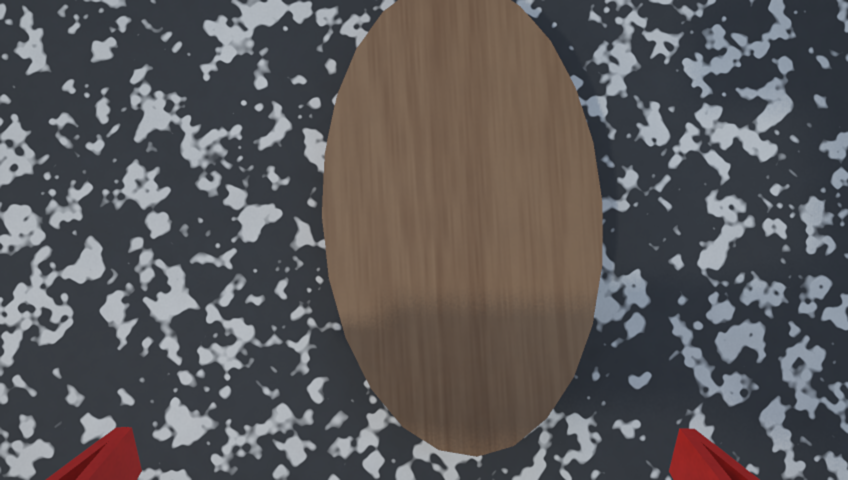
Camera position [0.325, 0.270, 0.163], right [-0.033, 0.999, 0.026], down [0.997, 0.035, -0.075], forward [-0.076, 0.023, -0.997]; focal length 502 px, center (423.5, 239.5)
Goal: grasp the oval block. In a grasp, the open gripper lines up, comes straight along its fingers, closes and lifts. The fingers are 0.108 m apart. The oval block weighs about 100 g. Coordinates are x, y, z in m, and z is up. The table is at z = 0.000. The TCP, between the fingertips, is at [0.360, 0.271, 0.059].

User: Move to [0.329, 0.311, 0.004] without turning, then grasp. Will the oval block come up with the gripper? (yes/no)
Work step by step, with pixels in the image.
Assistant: Open fingertips: [367, 293] and [706, 296]
Their height above the table: 0.004 m
Way in: a finger hits the oval block at [354, 339].
Answer: no

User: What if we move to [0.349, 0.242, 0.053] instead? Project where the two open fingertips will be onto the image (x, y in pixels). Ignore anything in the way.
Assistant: [17, 385] and [524, 387]

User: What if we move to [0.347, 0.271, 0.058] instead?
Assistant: [143, 385] and [671, 388]
